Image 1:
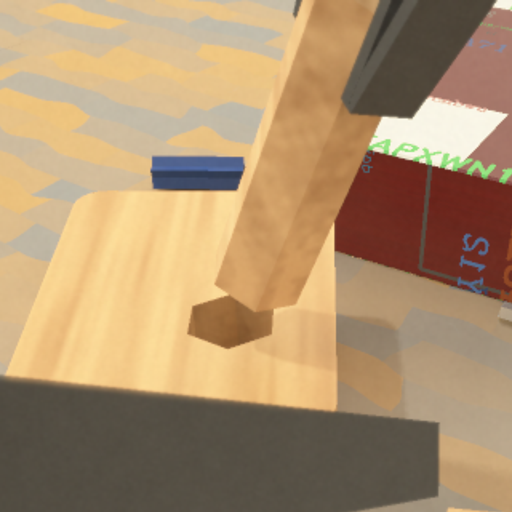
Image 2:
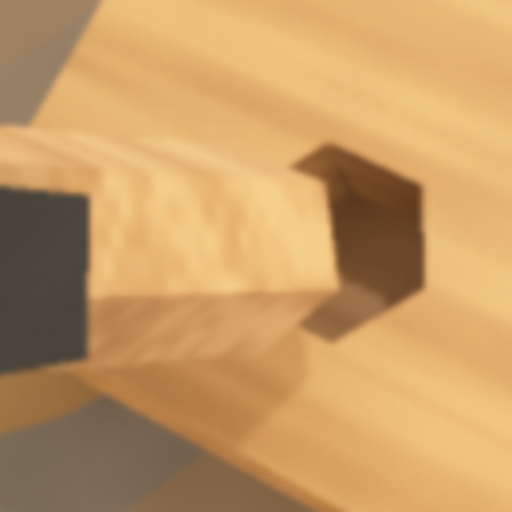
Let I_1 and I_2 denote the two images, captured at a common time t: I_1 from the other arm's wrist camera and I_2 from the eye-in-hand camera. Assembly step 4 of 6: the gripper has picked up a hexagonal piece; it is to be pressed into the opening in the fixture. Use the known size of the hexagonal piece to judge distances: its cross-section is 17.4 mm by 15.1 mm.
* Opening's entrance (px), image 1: (231, 320)
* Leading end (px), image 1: (256, 278)
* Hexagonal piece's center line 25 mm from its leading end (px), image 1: (300, 166)
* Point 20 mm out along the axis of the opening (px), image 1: (223, 226)
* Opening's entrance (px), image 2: (330, 241)
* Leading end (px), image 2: (247, 249)
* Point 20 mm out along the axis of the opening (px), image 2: (292, 177)
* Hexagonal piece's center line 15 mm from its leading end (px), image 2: (156, 249)
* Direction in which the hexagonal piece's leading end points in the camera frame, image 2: [0.62, -0.01, 0.78]
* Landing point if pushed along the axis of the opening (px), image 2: (271, 280)
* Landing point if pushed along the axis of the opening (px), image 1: (258, 328)

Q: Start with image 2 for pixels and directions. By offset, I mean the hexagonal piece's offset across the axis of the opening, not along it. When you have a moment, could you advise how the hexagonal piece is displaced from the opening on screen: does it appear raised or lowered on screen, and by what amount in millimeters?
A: Lowered, 3.1 mm

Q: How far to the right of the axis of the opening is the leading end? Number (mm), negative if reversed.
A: -5.3

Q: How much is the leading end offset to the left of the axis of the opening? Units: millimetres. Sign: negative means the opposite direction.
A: 5.3

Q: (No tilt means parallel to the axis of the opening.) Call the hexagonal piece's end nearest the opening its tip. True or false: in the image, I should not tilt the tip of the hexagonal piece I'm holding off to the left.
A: False

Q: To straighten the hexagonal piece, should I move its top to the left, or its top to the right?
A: Top to the right

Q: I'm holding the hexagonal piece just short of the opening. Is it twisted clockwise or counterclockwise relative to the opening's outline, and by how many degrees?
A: Counterclockwise, 3 degrees.

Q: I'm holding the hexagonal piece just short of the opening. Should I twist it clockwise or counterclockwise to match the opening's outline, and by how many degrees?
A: Clockwise, 3 degrees.

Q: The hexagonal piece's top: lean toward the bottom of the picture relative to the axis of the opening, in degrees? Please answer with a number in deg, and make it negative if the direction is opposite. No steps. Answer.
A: 12

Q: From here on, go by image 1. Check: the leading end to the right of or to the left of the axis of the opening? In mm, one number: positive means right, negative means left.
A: 5.1
